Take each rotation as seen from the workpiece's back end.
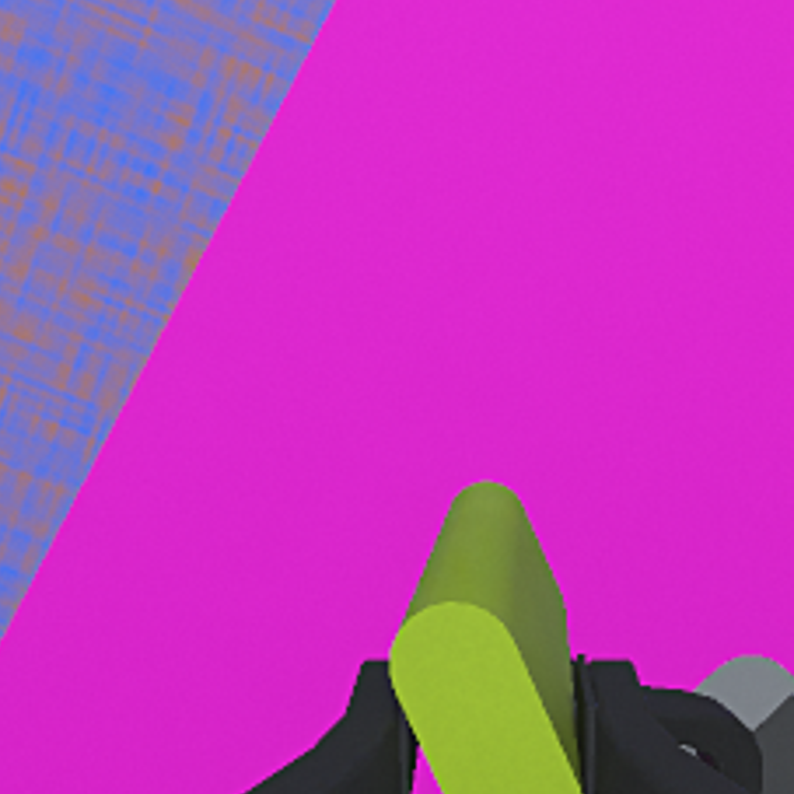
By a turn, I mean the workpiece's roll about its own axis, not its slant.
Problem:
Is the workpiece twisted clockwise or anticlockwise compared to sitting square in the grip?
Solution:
Anticlockwise
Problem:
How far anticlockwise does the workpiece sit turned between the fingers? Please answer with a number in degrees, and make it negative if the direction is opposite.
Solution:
24
